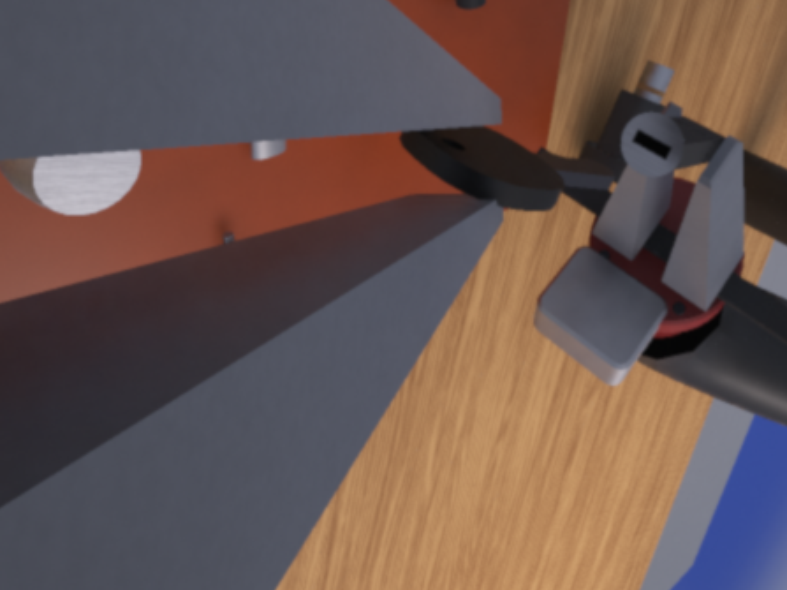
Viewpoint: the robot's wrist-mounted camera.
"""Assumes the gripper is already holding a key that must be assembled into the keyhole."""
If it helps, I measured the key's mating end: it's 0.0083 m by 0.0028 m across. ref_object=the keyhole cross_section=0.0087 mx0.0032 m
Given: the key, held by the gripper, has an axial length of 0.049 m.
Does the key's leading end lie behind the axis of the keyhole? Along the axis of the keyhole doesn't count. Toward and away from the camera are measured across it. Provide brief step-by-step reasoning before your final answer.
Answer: Tip at [604, 173], keyhole at [651, 144]
Gap along the axis ≈ 23.4 mm
Pushed straight in, it lands at [646, 165]
Its miss has a component of 9.1 px away from the viewer
Scale that way ≈ 4.36 px/mm
Offset = 9.1 / 4.36 = 2.1 mm
Answer: yes
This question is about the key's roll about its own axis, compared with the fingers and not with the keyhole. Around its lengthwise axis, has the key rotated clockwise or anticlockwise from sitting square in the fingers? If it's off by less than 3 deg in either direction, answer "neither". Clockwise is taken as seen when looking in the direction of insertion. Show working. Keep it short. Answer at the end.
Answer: Across its tip, its midline runs from [601, 179] to [607, 167]
Square in the fingers, that would run from [604, 180] to [604, 166]
So it's rolled about 27° clockwise
Answer: clockwise
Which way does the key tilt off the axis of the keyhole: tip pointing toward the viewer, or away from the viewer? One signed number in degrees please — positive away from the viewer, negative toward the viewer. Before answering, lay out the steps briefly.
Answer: Tip at [604, 173]
30 mm back along its center line: [505, 161]
If it were straight, that would be at [531, 187]
The difference has a component of 23.4 px away from the viewer
At about 5.27 px/mm, that's 23.4 / 5.27 = 4.4 mm
Its rear end leans asin(4.4 / 30) = 8° that way, so its tip points toward the viewer
Answer: -8
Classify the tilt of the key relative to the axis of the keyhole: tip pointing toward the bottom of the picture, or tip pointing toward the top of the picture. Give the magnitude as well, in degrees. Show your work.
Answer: Tip at [604, 173]
30 mm back along its center line: [505, 161]
If it were straight, that would be at [531, 187]
The difference has a component of 29.3 px toward the top of the picture
At about 6.11 px/mm, that's 29.3 / 6.11 = 4.8 mm
Its rear end leans asin(4.8 / 30) = 9° that way, so its tip points toward the bottom of the picture
Answer: down, 9 deg
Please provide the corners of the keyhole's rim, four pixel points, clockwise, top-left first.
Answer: [638, 128], [672, 147], [665, 160], [631, 141]
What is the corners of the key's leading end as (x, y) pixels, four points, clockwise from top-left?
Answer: [603, 164], [612, 170], [606, 183], [596, 176]
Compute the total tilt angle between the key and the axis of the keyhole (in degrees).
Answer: 13 deg
